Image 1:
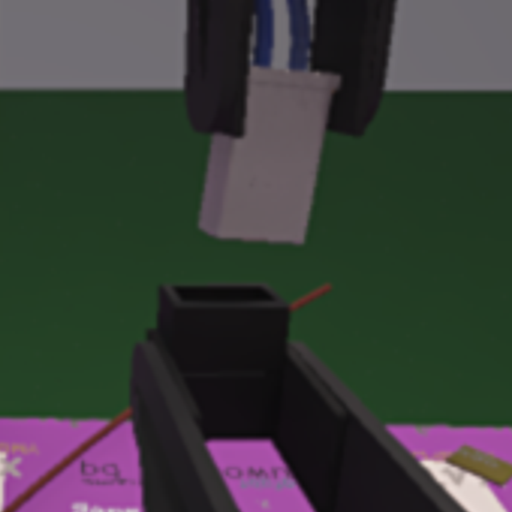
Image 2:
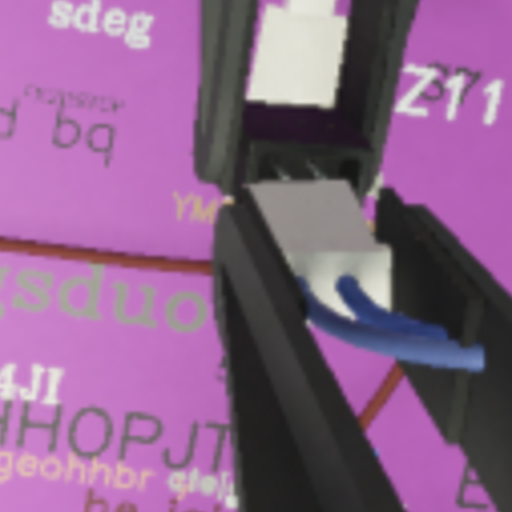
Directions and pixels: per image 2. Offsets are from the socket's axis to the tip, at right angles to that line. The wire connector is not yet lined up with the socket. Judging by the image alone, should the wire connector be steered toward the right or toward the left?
Toward the right

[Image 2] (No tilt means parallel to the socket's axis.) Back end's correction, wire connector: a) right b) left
a

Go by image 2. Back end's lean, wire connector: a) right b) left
b

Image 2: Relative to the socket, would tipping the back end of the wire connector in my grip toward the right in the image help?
Yes

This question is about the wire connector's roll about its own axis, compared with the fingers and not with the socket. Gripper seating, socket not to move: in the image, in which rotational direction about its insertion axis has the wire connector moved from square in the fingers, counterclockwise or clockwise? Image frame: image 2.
Counterclockwise

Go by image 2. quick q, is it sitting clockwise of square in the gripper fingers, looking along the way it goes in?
no

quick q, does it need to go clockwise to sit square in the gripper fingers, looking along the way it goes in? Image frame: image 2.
yes

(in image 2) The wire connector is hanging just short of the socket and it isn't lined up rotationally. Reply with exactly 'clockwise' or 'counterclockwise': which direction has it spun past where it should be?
counterclockwise

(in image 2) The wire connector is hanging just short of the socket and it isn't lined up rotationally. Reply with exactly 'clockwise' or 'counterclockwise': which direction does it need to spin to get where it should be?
clockwise

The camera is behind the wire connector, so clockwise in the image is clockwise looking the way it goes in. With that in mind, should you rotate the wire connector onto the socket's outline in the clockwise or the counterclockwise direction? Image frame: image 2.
Rotate it in the clockwise direction.
